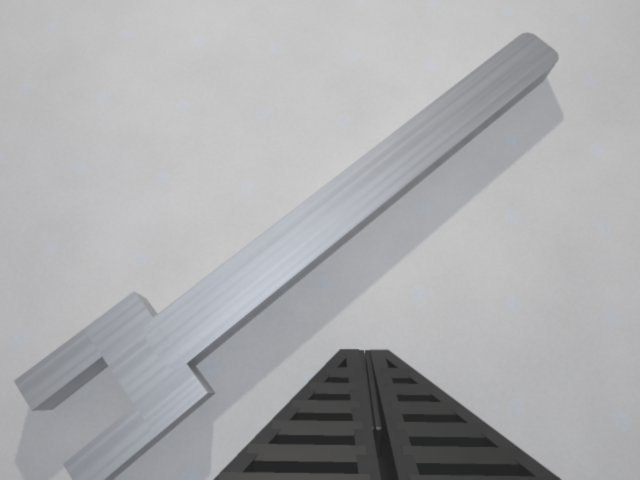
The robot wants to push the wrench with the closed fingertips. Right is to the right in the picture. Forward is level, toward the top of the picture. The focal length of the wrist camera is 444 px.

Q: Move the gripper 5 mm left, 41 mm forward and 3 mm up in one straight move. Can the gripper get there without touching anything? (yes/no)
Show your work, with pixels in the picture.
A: Path of the gripper's tip: (363, 362) to (340, 200)
Height above the table: 4 mm to 7 mm
After 25 mm, a finger hits the wrench at (327, 248).
Answer: no

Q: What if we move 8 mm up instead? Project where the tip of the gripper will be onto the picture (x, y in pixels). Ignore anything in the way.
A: (366, 359)

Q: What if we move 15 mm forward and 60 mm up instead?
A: (405, 190)

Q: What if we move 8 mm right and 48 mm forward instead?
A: (385, 180)
